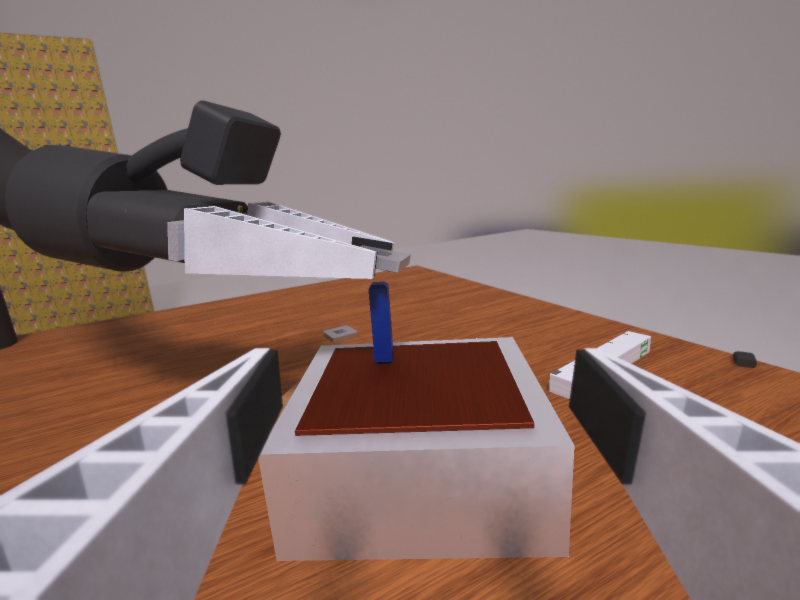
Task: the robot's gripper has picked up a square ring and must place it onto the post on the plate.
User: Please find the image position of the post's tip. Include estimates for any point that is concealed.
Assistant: (378, 283)
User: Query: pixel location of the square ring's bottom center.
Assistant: (378, 263)
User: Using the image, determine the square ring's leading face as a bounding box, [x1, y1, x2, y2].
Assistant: [343, 255, 409, 273]
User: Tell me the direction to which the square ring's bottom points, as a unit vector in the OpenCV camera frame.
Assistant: [-0.14, 0.95, 0.27]
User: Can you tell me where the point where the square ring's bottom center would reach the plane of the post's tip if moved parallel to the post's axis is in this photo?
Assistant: (380, 284)
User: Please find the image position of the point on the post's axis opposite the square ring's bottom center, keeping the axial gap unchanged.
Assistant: (376, 262)
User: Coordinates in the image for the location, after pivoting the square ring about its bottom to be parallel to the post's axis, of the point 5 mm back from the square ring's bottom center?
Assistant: (377, 254)
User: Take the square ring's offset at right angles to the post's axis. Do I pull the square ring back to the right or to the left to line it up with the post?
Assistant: left
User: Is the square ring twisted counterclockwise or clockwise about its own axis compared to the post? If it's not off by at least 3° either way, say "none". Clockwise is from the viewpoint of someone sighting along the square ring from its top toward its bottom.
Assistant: Clockwise
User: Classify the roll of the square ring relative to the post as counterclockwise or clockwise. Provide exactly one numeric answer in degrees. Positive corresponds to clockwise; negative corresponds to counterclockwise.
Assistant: 10.4
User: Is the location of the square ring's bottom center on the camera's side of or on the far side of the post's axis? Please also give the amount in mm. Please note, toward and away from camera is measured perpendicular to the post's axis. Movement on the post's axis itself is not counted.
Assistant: Can't tell exactly from this view: probably between 10.0 mm to the camera's side and 1.0 mm to the far side. I'd look again from closer, or from another side.
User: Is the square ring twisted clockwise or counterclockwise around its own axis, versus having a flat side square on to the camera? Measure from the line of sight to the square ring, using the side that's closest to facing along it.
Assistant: Clockwise
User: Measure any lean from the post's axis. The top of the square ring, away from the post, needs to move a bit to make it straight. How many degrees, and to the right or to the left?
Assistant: 12.1° to the left
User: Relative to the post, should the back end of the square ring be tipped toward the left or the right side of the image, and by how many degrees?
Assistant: Toward the left side, 12.1 degrees
